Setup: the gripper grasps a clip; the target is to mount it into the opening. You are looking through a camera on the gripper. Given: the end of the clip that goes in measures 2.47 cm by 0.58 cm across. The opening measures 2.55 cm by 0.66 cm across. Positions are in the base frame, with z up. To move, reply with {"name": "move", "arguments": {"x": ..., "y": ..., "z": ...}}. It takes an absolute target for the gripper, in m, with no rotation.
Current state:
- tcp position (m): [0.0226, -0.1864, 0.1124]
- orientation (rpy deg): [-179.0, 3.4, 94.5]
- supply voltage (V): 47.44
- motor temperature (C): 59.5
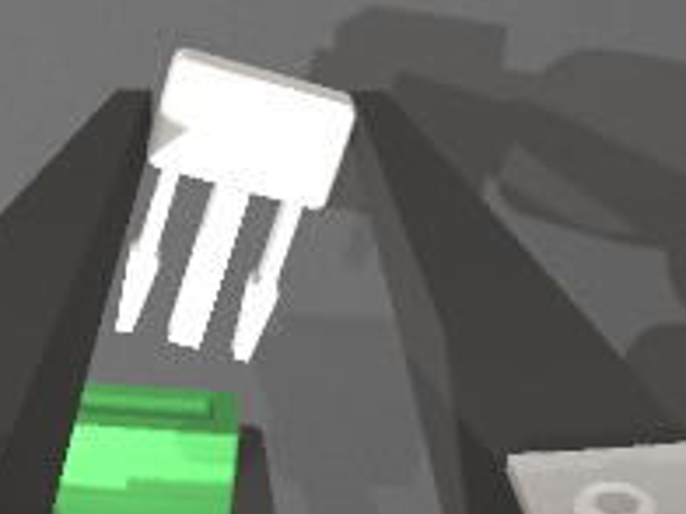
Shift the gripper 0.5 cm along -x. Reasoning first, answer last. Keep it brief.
Now at [0.0226, -0.1864, 0.1124]
Move by [-0.0050, 0.0000, 0.0000]
x: 0.0226 - 0.0050 = 0.0176
y: -0.1864 + 0.0000 = -0.1864
z: 0.1124 + 0.0000 = 0.1124
Final answer: {"name": "move", "arguments": {"x": 0.0176, "y": -0.1864, "z": 0.1124}}
